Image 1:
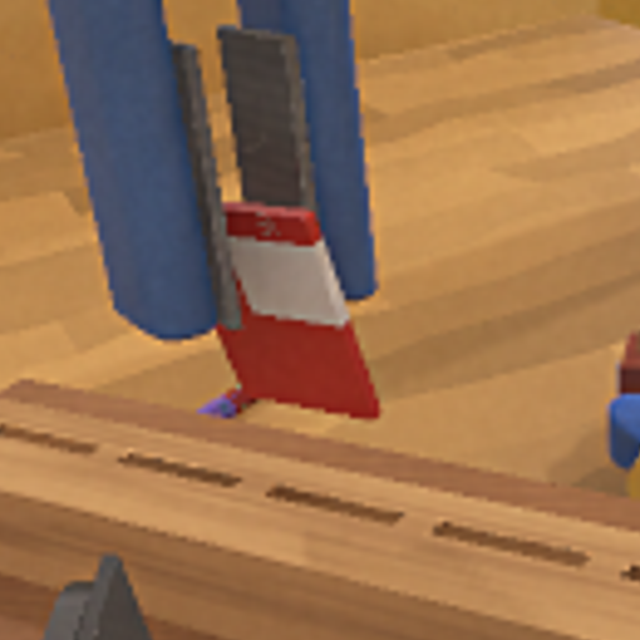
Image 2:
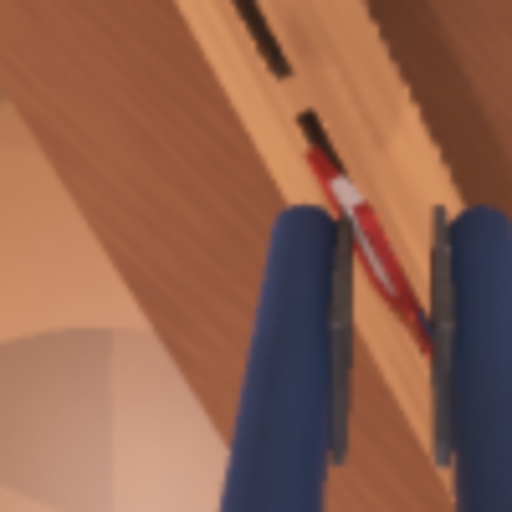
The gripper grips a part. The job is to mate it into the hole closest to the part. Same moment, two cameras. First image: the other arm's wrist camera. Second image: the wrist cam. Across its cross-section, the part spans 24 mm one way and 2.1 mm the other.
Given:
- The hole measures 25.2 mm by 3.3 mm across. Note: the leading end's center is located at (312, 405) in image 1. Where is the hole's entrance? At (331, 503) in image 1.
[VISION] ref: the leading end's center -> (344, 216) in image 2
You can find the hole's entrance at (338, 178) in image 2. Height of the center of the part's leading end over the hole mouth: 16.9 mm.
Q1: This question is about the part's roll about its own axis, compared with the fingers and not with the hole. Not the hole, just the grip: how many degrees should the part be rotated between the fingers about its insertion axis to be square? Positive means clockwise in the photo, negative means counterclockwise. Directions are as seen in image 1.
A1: 26°

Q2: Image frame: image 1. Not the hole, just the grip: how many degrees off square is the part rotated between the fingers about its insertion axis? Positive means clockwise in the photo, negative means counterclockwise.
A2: -26°

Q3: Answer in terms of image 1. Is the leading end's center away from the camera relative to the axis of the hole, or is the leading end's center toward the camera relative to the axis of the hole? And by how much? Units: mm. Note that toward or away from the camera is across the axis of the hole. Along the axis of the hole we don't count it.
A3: 0 mm

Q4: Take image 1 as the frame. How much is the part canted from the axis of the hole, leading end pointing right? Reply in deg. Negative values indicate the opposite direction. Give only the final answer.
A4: 8

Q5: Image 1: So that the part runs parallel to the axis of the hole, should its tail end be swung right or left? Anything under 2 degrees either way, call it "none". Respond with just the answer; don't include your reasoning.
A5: Right

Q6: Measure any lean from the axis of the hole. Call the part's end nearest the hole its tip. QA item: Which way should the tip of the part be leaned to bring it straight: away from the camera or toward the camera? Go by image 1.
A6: The tip should be leaned 8° toward the camera.

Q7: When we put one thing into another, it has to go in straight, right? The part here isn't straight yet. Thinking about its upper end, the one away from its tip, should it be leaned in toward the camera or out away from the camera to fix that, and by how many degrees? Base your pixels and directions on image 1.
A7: Out away from the camera, 8 degrees.

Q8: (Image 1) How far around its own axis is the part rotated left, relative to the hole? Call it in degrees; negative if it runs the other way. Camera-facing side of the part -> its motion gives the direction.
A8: 1
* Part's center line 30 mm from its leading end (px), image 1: (239, 220)
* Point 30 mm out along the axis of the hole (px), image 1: (290, 321)
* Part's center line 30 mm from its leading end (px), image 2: (400, 284)
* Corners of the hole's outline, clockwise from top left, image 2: (294, 116), (312, 107), (381, 237), (363, 246)
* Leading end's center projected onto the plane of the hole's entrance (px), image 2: (336, 176)
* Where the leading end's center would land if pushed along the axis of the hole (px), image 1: (334, 503)

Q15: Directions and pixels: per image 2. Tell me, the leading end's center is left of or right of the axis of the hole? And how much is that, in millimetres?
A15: 0 mm
